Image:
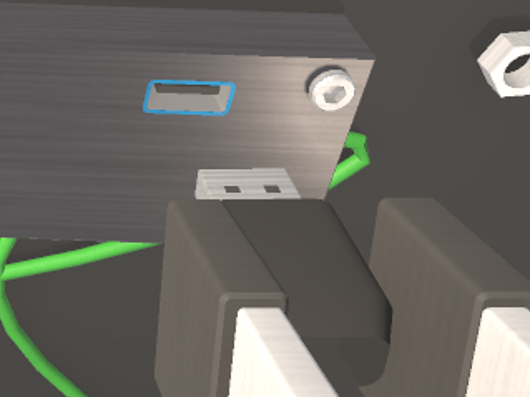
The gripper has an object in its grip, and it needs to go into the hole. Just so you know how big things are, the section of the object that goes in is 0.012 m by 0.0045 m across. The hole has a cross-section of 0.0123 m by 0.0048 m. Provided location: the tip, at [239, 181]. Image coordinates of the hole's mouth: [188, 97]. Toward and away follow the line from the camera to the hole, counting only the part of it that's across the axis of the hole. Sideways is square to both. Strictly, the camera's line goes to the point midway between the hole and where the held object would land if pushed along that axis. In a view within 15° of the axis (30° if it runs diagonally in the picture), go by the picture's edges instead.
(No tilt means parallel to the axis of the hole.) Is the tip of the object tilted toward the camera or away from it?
away
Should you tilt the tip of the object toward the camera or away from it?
toward
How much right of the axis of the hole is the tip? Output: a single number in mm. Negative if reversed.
1.4
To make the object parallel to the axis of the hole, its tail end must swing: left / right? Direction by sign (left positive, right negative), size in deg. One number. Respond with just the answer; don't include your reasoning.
0.1
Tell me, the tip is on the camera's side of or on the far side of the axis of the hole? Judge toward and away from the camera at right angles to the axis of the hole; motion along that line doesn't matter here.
far side
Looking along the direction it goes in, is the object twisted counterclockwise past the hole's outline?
Yes.
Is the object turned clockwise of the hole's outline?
No.
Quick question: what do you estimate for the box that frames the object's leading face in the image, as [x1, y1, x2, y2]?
[194, 167, 285, 195]
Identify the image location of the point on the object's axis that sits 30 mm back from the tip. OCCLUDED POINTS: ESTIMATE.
[301, 310]
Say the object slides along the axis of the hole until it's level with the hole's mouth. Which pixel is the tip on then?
[203, 106]
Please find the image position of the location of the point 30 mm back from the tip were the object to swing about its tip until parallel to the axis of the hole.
[308, 324]
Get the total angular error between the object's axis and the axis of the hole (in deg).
4.9°
